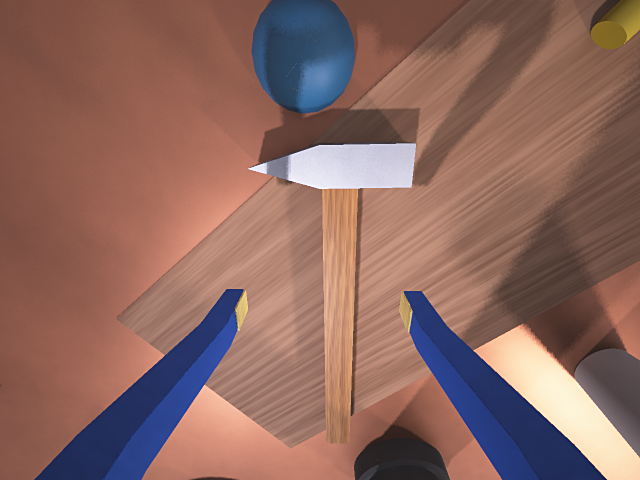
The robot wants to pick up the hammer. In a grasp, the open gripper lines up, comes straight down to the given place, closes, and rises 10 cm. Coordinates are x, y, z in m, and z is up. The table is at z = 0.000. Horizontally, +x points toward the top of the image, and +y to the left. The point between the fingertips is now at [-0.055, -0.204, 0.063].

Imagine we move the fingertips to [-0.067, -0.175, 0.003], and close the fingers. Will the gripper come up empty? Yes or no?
Yes

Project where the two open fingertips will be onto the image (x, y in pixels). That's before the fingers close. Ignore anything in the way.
[229, 263] and [333, 264]
